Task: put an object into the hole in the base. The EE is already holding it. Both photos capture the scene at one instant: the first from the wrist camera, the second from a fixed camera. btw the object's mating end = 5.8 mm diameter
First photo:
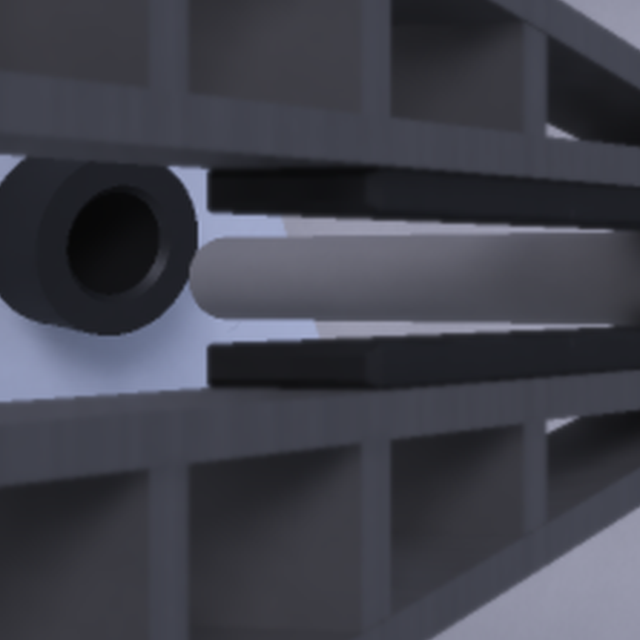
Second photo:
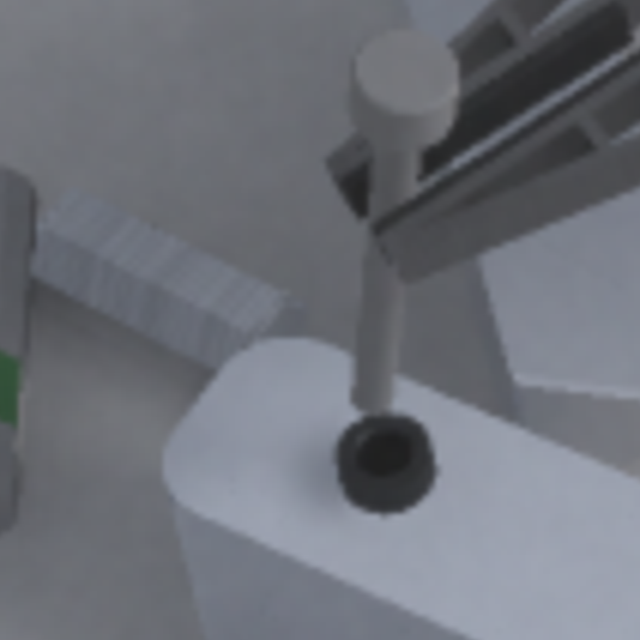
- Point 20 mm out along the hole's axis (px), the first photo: (320, 284)
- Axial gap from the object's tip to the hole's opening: 10.5 mm
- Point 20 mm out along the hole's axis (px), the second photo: (367, 363)
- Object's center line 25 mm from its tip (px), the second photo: (382, 297)
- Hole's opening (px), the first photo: (119, 244)
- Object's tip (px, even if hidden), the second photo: (371, 400)
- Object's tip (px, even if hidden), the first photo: (221, 278)
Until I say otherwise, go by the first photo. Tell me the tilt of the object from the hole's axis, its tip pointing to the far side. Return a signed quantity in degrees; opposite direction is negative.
+7
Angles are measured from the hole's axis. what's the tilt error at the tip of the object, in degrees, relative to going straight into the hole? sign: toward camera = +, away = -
-7°
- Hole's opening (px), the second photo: (383, 451)
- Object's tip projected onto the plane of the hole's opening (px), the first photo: (118, 257)
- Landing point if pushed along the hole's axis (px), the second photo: (380, 446)
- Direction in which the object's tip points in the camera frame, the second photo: [-0.09, 0.55, 0.83]
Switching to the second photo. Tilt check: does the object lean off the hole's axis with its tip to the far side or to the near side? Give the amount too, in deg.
5 degrees to the far side
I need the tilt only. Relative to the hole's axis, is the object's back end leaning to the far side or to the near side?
Near side
